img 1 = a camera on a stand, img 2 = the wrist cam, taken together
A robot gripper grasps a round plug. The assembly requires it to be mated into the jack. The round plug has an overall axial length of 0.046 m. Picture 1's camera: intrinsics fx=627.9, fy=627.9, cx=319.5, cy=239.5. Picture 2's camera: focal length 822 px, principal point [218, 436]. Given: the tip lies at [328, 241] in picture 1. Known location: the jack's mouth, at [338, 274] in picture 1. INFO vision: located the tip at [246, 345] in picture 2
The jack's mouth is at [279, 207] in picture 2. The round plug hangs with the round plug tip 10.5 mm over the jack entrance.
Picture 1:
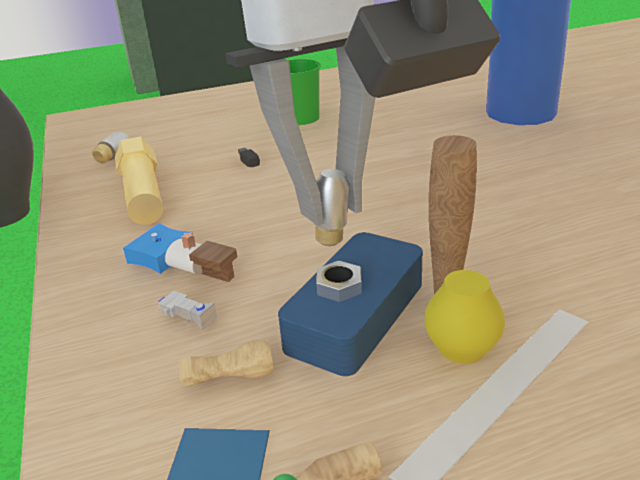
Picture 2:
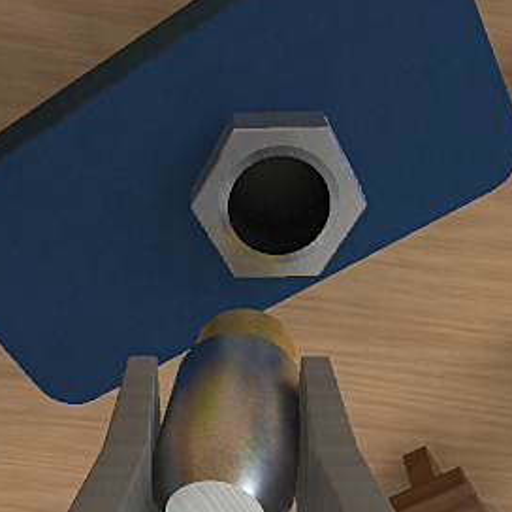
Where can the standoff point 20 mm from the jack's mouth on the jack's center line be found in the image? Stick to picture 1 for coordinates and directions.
[337, 246]
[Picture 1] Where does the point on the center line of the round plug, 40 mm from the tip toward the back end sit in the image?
[332, 183]
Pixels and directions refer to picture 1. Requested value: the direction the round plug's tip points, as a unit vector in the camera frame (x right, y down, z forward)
[-0.05, 0.88, 0.48]
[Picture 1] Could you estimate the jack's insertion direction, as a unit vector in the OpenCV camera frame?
[0.06, 0.85, 0.52]
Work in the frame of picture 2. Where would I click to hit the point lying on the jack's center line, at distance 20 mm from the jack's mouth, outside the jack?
[286, 256]
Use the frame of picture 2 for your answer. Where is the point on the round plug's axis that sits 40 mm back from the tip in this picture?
[220, 489]
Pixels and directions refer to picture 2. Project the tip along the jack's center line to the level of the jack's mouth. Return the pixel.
[245, 316]
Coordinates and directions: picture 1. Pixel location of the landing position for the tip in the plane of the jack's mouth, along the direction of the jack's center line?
[329, 255]
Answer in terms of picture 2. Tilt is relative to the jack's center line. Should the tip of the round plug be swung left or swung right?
It should be swung left.
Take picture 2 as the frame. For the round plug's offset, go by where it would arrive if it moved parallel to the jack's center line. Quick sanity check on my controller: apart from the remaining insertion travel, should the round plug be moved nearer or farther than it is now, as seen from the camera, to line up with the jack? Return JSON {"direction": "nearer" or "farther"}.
{"direction": "nearer"}
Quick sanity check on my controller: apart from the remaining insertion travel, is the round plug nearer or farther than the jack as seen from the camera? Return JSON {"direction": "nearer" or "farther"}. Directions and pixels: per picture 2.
{"direction": "farther"}
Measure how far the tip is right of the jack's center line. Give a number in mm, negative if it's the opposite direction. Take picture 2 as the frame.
-8.0
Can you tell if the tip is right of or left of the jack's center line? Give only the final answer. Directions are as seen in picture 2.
left
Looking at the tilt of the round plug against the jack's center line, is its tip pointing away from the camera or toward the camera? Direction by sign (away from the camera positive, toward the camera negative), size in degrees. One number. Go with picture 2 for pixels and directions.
0.9
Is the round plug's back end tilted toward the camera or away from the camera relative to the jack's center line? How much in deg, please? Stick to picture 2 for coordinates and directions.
toward, 0.9°
